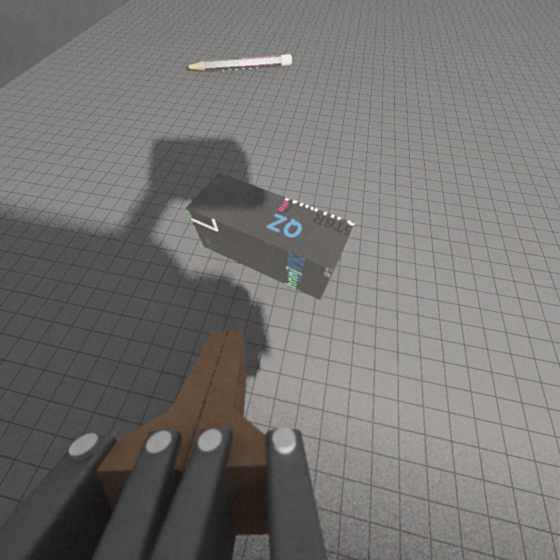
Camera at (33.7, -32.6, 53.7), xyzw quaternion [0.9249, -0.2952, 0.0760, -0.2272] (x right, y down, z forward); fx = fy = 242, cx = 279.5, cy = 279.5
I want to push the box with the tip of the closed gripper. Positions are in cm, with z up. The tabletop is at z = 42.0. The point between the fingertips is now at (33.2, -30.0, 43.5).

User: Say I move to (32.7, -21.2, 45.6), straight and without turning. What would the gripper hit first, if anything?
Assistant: Nothing
